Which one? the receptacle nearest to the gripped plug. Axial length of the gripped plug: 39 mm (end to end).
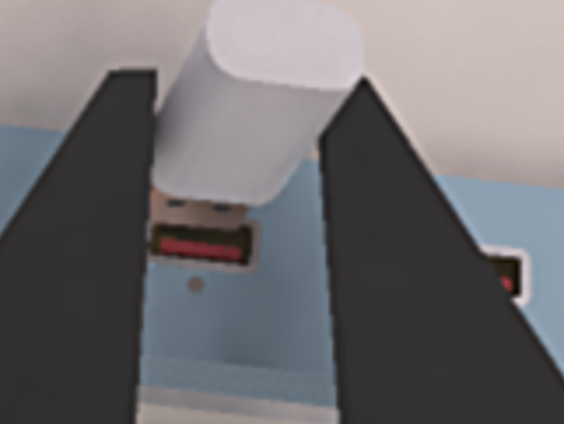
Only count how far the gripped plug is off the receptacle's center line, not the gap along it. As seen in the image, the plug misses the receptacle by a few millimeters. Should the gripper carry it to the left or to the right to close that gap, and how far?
To the right, 2 mm

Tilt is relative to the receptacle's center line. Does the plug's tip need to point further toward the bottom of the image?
No

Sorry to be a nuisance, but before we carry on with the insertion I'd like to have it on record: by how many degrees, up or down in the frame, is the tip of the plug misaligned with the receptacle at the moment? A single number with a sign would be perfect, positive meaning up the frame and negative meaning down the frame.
-11°

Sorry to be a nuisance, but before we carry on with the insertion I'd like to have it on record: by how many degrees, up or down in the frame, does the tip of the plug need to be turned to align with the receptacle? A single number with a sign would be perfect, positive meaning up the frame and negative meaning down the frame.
+11°

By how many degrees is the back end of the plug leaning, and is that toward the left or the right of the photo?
14°, toward the right.

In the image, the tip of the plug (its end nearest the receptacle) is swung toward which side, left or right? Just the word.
left

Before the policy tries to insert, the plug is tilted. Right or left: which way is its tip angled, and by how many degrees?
Left, 14 degrees

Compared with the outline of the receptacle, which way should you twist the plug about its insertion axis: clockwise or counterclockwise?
Twist it clockwise.

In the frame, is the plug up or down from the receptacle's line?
It's up from the line in the frame.

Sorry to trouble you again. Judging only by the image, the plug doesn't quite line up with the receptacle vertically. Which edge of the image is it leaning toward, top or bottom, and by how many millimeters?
Top, 2 mm

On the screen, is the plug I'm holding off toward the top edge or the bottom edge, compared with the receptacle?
top
